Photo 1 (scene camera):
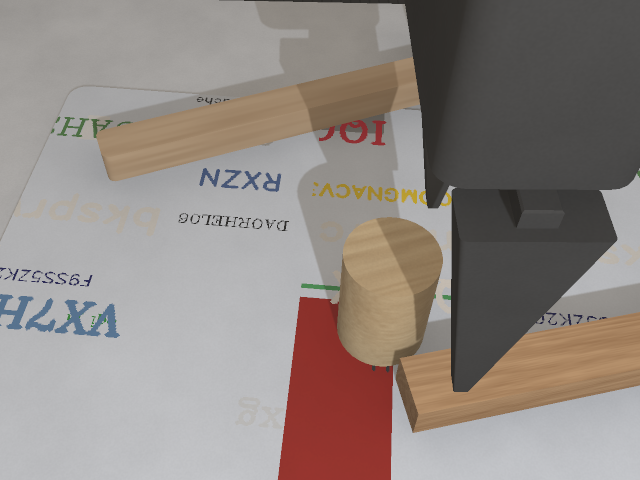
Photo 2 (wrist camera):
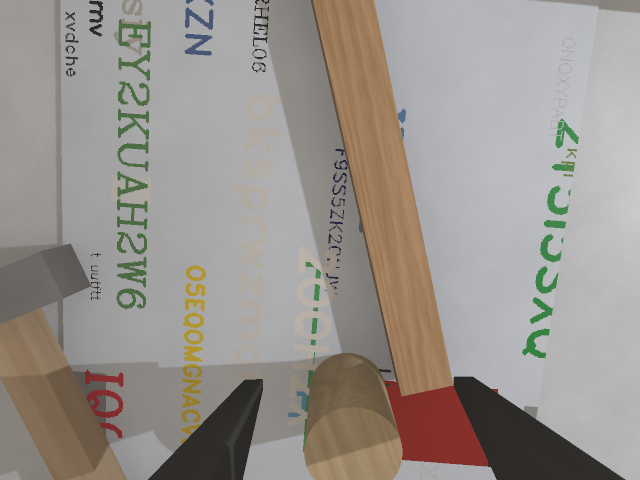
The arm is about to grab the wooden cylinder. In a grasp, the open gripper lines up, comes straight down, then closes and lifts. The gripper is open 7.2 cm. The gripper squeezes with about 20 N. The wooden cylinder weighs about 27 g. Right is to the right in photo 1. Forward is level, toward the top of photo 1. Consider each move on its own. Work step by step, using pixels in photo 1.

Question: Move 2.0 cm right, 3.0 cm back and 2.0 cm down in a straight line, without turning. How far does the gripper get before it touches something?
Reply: Path of the gripper's tip: (444, 284) to (498, 386)
Height above the table: 3.4 cm to 1.4 cm
Nothing is in the way.
Answer: All the way

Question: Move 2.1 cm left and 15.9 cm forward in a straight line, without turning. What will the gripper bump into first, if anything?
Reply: Path of the gripper's tip: (444, 284) to (367, 22)
Height above the table: 3.4 cm to 3.4 cm
After 2.7 cm, a finger hits the wooden cylinder at (431, 284).
Answer: The wooden cylinder
